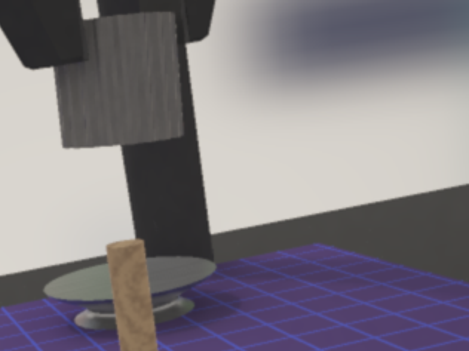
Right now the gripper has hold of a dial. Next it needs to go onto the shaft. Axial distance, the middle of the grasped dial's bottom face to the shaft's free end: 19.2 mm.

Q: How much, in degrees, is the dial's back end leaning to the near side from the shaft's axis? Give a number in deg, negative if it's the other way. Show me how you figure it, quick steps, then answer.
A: If it were straight, the dial would be seen about 86° from end-on
It's seen about 86° from end-on
Its back end leans 86 - 86 = 0°
Final answer: 0
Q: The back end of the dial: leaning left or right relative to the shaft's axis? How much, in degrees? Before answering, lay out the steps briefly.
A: Leading end at (122, 141)
20 mm back along its center line: (112, 31)
If it were straight, that would be at (108, 31)
The difference has a component of 4.4 px right
At about 5.42 px/mm, that's 4.4 / 5.42 = 0.8 mm
Its back end leans asin(0.8 / 20) = 2° that way, so its leading end points left
Final answer: right, 2°
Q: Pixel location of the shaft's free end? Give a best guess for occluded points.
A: (124, 243)
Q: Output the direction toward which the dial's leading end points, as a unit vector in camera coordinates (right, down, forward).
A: [0.10, 0.95, 0.28]
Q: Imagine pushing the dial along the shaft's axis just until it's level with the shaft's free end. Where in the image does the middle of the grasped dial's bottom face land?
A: (136, 239)
